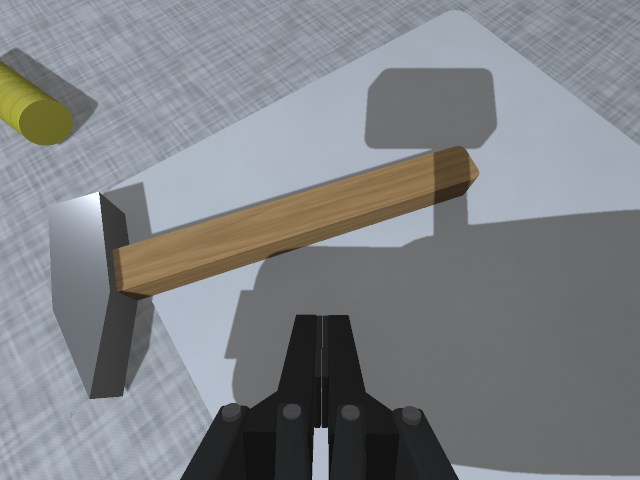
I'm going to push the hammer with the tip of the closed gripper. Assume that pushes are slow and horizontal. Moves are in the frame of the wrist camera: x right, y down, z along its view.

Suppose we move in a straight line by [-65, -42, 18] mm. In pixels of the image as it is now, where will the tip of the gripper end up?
[180, 234]

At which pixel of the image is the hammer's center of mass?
[122, 268]

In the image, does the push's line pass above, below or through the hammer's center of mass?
Above it

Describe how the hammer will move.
It slides, and turns counterclockwise by about 35° (seen from above).

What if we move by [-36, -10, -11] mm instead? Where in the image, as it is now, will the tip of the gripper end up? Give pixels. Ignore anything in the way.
[224, 318]
